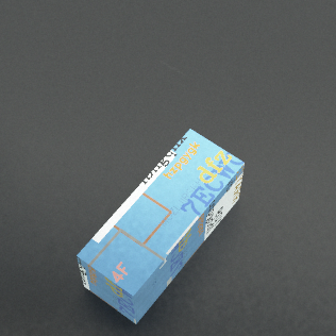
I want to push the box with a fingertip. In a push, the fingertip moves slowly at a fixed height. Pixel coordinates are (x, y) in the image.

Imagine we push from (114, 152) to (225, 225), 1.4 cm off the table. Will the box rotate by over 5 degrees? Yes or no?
Yes
